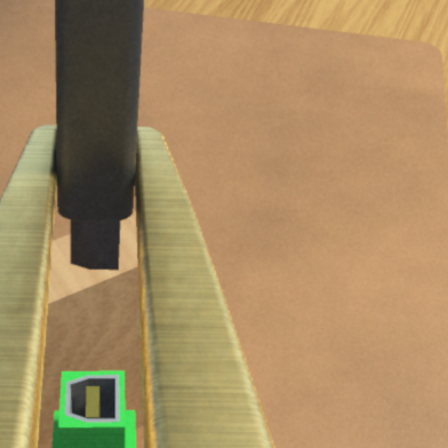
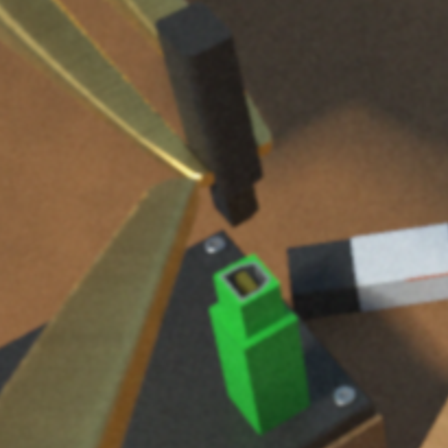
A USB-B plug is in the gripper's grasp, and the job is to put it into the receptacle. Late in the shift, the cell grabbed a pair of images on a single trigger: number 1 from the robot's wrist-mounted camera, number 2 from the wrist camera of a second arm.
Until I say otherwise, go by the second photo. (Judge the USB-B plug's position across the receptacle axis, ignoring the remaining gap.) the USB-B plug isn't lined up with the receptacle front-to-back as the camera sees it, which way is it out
forward, toward the camera

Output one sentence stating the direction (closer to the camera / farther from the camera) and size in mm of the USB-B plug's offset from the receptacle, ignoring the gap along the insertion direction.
The USB-B plug is 4.3 mm closer to the camera.

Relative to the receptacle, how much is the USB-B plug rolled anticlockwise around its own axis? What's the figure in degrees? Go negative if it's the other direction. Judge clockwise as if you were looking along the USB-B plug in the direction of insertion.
0

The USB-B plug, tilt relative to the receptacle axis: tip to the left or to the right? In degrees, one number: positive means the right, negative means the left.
+2

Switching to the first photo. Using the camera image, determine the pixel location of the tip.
[94, 252]

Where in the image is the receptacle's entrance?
[92, 398]

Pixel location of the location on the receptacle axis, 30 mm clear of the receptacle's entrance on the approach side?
[88, 265]

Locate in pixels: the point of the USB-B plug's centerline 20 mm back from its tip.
[96, 148]

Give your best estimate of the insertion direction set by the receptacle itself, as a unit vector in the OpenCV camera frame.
[0.01, 0.83, 0.56]

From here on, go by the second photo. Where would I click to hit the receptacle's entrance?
[246, 279]

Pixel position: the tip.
[238, 210]

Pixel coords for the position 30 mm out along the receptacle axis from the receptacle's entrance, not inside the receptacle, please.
[230, 193]

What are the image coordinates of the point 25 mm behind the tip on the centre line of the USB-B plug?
[218, 128]

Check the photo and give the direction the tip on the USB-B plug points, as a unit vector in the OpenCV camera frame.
[0.00, 0.67, 0.74]

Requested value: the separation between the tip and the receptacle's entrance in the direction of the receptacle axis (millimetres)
28.7

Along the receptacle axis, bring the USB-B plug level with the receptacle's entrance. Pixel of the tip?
[253, 292]

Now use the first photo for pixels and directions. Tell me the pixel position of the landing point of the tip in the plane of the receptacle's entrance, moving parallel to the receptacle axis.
[97, 377]
